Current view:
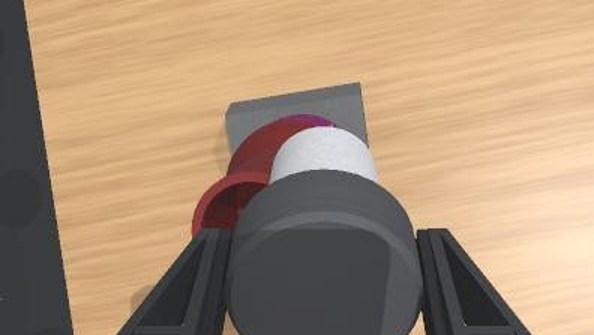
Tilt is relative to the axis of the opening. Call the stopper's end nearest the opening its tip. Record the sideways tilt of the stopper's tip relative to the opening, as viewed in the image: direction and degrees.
Left, 4.6°
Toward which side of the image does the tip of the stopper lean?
Left
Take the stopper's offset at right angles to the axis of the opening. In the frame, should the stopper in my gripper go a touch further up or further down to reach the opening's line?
down
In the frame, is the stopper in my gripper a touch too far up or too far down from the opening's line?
up
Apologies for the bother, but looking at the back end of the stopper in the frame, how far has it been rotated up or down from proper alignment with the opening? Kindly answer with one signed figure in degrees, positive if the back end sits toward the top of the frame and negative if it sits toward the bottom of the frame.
-20.2°
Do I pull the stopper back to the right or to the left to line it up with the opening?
left
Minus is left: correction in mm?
-15.4 mm
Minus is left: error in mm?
15.4 mm
